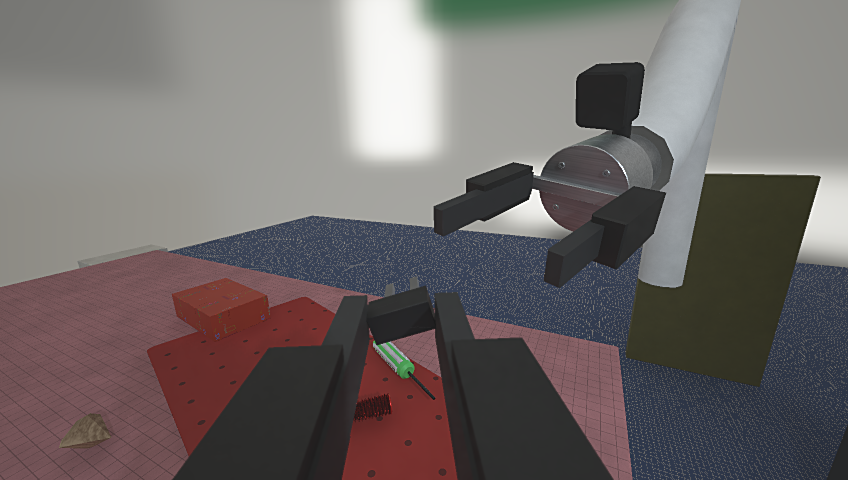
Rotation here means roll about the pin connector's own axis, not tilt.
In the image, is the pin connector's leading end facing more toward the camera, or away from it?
away

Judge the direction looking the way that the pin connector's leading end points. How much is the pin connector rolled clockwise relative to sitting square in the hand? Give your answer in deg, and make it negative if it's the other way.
-16

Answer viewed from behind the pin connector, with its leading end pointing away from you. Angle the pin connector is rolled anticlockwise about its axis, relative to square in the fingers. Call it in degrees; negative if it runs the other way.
16

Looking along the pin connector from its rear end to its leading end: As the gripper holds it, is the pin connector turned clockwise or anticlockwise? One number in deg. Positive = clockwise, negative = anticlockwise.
-16
